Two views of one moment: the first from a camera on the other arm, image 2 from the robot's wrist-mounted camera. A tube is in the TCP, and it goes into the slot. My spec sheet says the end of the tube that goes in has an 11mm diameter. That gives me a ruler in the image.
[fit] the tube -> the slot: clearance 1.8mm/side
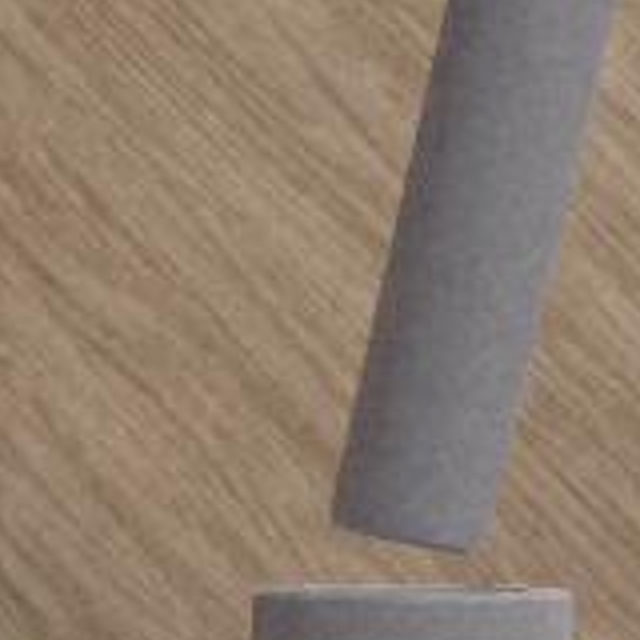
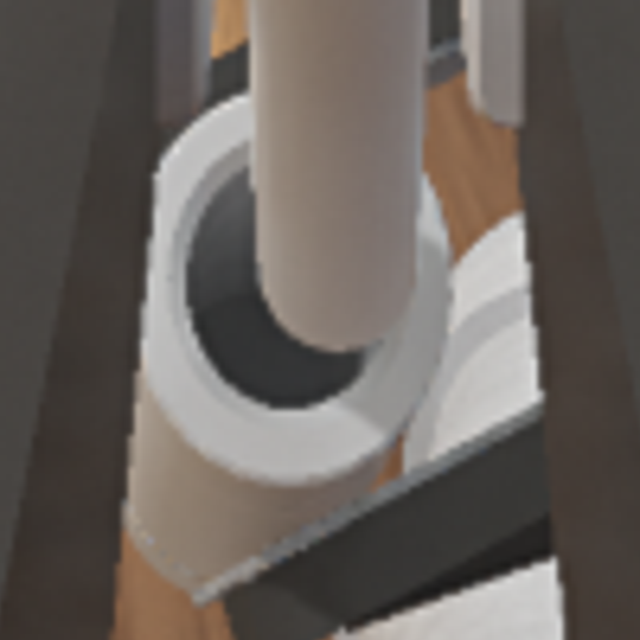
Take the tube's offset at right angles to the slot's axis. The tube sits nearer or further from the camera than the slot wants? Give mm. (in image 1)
Nearer, 2.9 mm.
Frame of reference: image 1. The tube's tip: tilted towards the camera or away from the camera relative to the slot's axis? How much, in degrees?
towards, 3°
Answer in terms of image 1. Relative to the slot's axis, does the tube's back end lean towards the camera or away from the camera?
away
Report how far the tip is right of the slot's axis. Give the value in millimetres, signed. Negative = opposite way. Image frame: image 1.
-0.5
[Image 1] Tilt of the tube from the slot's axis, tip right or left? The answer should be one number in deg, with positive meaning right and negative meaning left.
-11
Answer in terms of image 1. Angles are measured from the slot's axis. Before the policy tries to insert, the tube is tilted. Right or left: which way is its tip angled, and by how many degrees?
Left, 11 degrees
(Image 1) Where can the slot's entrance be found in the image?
(409, 589)
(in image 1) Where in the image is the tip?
(403, 540)
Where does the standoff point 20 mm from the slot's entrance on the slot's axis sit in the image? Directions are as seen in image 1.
(419, 302)
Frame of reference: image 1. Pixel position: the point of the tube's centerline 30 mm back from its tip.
(508, 98)
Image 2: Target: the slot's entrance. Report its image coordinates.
(291, 274)
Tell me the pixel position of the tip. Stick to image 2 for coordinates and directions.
(338, 262)
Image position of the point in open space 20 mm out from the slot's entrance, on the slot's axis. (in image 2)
(317, 198)
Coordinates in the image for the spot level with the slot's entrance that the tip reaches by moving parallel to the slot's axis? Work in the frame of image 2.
(333, 274)
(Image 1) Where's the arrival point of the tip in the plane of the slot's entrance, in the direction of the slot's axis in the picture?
(401, 590)
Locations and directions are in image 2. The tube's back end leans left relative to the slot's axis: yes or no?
yes
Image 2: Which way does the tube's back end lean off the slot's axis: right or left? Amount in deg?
left, 5°
